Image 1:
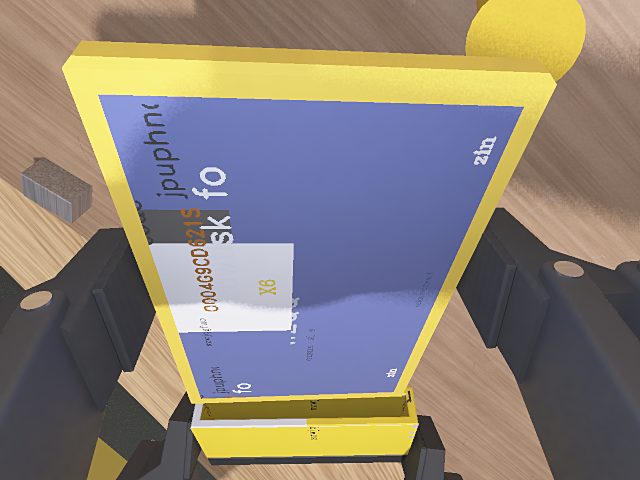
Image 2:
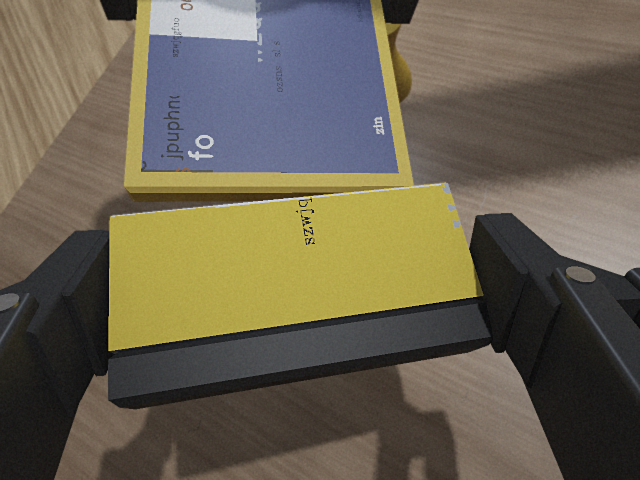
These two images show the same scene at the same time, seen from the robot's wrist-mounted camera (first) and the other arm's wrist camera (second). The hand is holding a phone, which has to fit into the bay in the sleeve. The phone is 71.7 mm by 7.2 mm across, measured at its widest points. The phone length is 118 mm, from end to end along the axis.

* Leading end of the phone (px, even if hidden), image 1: [298, 391]
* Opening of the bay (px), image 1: [304, 406]
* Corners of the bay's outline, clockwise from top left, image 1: [203, 397], [405, 393], [409, 416], [199, 419]
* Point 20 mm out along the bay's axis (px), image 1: [302, 379]
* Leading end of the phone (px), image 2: [277, 196]
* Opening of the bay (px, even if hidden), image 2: [288, 210]
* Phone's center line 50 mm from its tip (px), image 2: [268, 43]
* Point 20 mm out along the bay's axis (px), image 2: [277, 142]
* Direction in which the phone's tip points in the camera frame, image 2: [0.09, 0.94, -0.34]
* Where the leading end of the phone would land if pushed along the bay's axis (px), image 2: [280, 216]
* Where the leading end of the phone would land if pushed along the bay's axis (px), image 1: [299, 398]
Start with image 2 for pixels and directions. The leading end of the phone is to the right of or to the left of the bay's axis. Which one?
Left
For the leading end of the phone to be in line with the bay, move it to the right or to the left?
Right
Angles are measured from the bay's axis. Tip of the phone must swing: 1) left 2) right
2
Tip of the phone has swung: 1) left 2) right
1
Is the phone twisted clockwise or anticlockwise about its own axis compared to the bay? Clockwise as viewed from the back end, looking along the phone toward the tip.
Anticlockwise
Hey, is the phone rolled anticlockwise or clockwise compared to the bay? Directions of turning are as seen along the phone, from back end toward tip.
Anticlockwise
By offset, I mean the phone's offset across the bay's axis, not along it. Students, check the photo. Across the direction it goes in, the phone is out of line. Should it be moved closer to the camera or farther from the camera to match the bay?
Closer
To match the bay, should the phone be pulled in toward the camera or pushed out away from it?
Pulled in
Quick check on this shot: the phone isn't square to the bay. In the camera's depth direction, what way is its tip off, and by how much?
Away from the camera, 2°
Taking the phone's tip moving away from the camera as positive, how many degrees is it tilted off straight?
2°
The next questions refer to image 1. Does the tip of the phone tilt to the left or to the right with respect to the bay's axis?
Left
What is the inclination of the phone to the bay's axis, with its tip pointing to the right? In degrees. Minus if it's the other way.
-4
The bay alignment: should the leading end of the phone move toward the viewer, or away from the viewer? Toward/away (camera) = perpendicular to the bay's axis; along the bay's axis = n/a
Toward
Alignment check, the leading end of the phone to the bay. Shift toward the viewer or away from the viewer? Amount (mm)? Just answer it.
Toward, 3.2 mm
